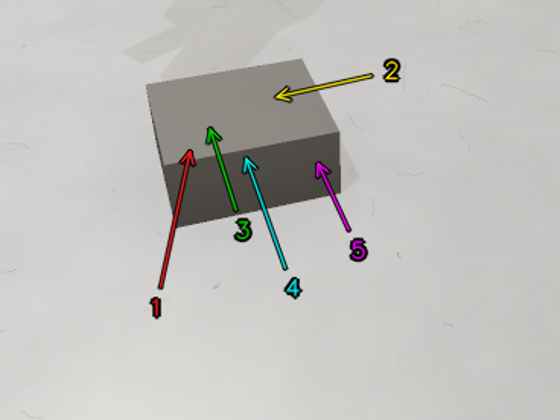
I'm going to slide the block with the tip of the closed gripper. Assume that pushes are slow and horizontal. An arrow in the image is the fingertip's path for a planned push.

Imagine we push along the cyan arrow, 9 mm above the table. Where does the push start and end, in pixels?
From (285, 268) to (246, 158)

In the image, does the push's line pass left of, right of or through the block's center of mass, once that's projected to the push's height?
Through it

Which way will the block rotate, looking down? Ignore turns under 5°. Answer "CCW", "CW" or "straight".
straight
